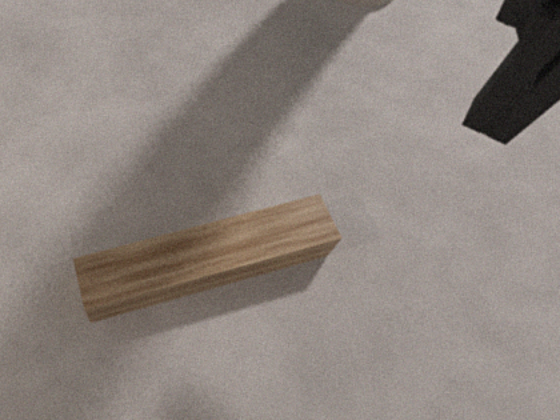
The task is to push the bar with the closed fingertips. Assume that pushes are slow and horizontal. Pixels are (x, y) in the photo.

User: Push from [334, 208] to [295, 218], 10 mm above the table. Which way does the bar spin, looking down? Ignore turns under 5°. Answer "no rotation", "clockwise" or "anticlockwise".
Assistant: no rotation
